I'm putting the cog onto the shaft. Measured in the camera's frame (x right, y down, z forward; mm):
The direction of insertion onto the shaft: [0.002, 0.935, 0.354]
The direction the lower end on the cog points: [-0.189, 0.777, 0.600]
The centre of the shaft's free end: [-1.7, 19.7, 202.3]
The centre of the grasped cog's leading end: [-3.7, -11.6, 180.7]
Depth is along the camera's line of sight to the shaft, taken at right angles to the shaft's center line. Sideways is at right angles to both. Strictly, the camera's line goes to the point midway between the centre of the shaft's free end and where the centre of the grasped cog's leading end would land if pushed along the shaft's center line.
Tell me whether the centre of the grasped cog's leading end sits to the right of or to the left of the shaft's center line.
Left

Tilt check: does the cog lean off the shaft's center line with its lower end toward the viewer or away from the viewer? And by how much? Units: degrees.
Away, 17 degrees

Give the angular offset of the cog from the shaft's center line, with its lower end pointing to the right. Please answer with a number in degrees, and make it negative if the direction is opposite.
-11

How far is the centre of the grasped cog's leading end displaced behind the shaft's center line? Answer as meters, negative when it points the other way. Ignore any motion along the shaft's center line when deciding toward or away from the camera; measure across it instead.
-0.0091
